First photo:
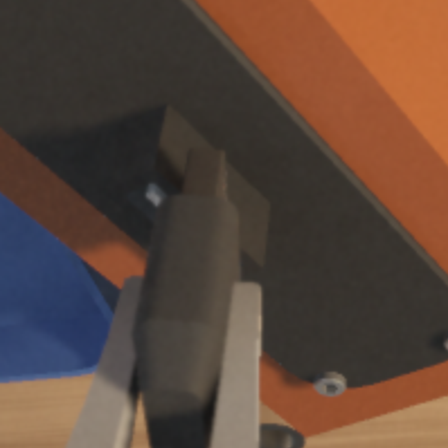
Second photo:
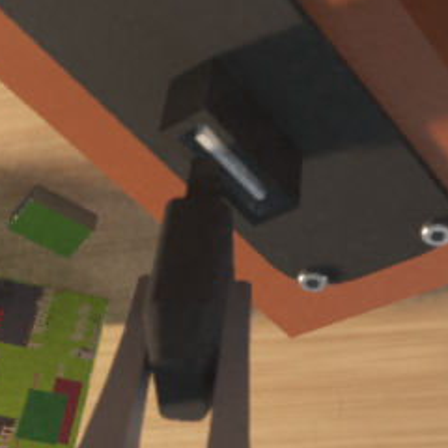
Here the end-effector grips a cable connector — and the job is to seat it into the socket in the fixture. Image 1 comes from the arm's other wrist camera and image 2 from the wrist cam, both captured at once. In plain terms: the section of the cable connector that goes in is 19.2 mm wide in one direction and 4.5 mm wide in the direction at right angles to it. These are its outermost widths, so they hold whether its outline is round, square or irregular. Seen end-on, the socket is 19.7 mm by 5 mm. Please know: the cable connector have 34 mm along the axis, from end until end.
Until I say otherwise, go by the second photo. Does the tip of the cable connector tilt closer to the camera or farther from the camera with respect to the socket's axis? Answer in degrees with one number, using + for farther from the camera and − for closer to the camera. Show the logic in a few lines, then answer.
If it were straight, the cable connector would be seen about 47° from end-on
It's seen about 47° from end-on
Its rear end leans 47 - 47 = 0°
=> 0

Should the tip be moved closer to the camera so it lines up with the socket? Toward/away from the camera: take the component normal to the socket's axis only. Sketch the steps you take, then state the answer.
The second photo: tip at (209, 202), socket at (231, 172)
The first photo: tip at (210, 200), socket at (186, 231)
Let g be the gap along the axis, d the offset away from the second photo's camera, and s the offset to the right in the second photo
s ≈ -2.6 mm
In the second photo it looks 5.1 mm out along the axis: 0.71 g + 0.71 d + 0.01 s = 5.1
In the first photo it looks -4.6 mm out along the axis: 0.76 g - 0.65 d + 0.02 s = -4.6
Solving: g = 0.1 mm, d = 7.1 mm
=> Yes

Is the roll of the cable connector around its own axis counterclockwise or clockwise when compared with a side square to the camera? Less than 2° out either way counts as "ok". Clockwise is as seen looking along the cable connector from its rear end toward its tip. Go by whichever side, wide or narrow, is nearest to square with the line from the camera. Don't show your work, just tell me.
Counterclockwise

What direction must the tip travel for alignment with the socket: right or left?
Right

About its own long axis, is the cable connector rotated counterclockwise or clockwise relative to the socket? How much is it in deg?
Clockwise, 36°

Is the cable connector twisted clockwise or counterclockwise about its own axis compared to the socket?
Clockwise

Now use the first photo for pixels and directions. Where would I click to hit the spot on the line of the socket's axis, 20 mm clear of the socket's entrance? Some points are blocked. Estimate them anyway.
(164, 354)

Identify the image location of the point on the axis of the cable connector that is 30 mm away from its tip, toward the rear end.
(179, 397)

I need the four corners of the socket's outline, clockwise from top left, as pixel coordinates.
(123, 195), (152, 182), (244, 265), (216, 277)

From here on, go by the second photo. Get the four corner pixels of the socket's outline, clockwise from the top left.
(176, 137), (202, 123), (282, 204), (256, 216)

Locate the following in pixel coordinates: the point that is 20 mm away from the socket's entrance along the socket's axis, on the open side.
(216, 276)

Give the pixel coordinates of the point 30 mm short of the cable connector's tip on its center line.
(183, 367)

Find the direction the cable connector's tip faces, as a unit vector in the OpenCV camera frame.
[0.09, -0.73, 0.68]

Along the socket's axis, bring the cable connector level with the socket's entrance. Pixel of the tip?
(209, 201)

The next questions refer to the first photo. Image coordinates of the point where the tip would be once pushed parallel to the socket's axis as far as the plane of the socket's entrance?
(210, 199)
